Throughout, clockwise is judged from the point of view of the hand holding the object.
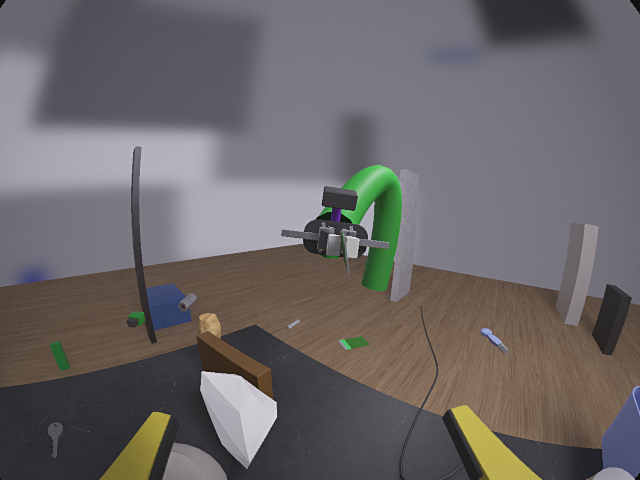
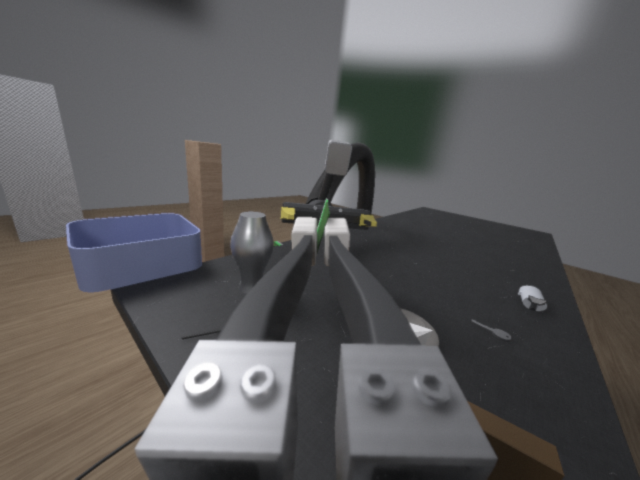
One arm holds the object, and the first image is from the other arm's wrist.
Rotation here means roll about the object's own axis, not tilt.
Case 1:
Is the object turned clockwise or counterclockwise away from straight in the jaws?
clockwise
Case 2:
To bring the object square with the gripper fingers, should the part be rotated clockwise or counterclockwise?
counterclockwise
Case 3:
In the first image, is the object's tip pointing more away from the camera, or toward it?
toward
